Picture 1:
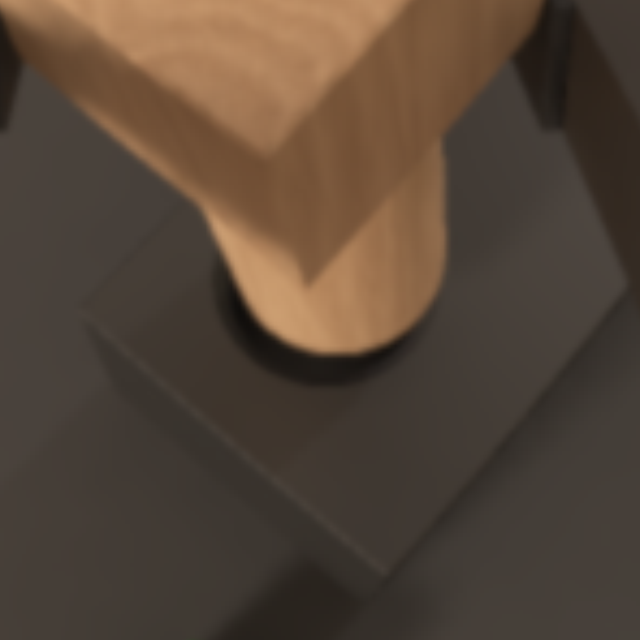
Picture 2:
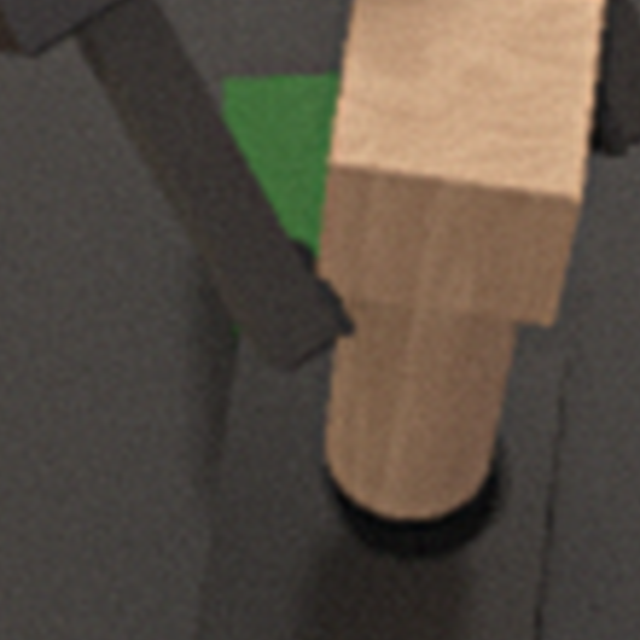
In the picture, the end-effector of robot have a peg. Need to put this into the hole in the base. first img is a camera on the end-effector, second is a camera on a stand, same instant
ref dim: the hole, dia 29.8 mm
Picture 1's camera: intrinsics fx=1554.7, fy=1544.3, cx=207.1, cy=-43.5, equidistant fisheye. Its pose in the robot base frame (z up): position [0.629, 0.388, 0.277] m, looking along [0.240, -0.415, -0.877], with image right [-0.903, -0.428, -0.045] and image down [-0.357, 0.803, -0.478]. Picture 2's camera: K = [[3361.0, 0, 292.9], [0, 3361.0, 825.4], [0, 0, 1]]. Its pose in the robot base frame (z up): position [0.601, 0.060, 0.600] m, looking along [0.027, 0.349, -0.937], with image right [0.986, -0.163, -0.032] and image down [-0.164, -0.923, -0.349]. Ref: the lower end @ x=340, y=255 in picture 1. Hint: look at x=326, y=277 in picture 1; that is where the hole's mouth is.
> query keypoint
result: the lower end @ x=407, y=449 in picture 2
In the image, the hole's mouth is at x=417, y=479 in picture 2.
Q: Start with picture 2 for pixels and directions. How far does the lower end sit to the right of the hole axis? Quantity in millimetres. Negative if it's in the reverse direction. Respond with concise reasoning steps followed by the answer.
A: Lower end at x=407, y=449, hole at x=417, y=479
Gap along the axis ≈ 12.7 mm
Pushed straight in, it lands at x=407, y=481
Its miss has a component of 9.4 px to the left
Scale that way ≈ 5.58 px/mm
Offset = 9.4 / 5.58 = 1.7 mm
So: -1.7

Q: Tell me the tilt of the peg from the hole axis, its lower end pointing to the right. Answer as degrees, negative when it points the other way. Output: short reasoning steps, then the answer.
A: Lower end at x=407, y=449
50 mm back along its center line: x=433, y=292
If it were straight, that would be at x=407, y=309
The difference has a component of 25.8 px to the right
At about 6.18 px/mm, that's 25.8 / 6.18 = 4.2 mm
Its top leans asin(4.2 / 50) = 5° that way, so its lower end points to the left
So: -5

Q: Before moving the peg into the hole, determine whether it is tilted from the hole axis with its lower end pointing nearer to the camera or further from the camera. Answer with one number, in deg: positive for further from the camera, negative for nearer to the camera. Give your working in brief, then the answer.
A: If it were straight, the peg would be seen about 27° from end-on
It's seen about 31° from end-on
Its top leans 31 - 27 = 4° further from the camera, so its lower end points nearer to the camera
So: -4
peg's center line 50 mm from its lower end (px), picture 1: x=308, y=123
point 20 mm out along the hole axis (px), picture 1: x=330, y=235
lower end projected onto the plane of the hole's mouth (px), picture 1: x=337, y=280
